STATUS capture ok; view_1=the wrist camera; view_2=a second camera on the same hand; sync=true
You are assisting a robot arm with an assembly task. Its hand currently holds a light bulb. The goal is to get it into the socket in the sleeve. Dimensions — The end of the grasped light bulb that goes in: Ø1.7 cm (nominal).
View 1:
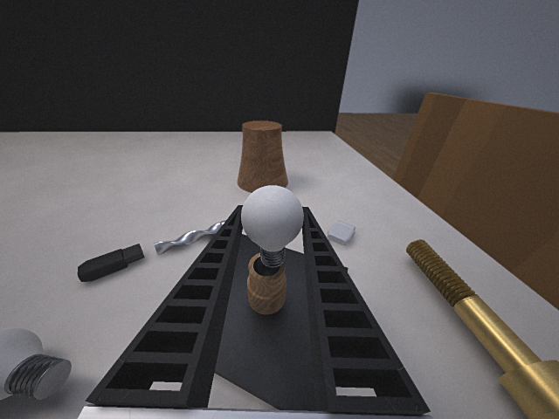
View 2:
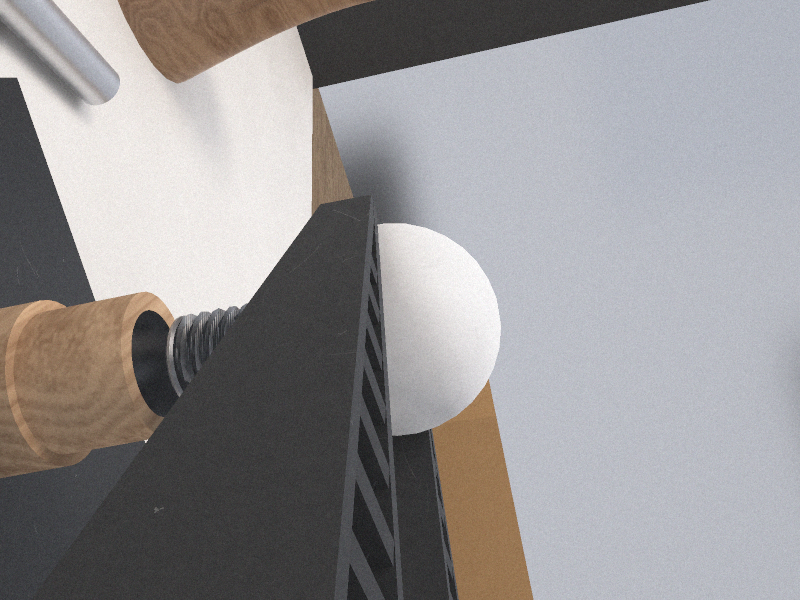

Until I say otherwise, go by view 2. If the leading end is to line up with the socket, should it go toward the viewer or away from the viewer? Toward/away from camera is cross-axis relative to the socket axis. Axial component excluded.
toward
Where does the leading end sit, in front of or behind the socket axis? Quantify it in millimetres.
behind, 5.3 mm
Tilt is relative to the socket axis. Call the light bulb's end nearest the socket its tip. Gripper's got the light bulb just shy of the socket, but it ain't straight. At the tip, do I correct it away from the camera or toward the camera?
Toward
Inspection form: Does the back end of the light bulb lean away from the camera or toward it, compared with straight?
The back end leans 4° toward the camera.
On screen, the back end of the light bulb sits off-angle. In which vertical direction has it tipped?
Down
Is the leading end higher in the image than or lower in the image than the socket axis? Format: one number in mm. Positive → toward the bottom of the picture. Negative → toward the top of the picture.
0.6
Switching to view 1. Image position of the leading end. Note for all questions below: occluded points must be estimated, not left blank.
[272, 258]
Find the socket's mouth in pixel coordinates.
[266, 265]
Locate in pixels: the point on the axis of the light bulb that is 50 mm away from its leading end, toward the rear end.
[272, 200]
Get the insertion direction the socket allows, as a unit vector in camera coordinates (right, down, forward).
[-0.03, 0.82, 0.57]
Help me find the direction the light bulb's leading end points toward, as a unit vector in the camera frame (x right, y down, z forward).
[-0.02, 0.78, 0.63]
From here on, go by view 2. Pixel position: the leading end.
[187, 361]
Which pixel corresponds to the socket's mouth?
[158, 363]
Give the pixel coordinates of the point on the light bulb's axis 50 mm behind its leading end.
[463, 317]
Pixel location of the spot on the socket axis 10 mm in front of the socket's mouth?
[213, 352]
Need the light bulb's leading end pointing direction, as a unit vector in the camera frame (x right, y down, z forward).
[-0.97, 0.16, 0.15]
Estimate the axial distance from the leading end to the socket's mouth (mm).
2.9 mm
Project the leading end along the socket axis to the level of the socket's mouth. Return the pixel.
[171, 364]
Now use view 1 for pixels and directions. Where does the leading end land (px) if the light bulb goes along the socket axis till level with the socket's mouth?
[272, 261]
